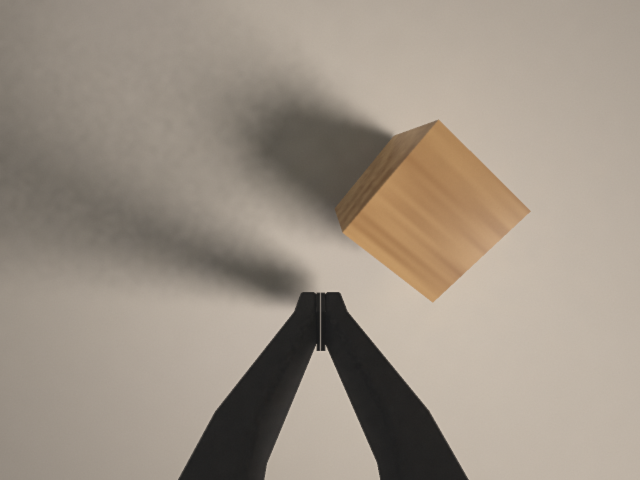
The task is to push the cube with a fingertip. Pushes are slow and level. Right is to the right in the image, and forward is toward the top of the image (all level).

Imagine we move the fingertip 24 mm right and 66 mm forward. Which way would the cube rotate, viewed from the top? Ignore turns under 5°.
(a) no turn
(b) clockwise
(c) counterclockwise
b

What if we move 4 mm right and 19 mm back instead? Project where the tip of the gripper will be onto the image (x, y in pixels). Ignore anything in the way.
(327, 337)

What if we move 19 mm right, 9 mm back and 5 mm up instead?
(355, 328)
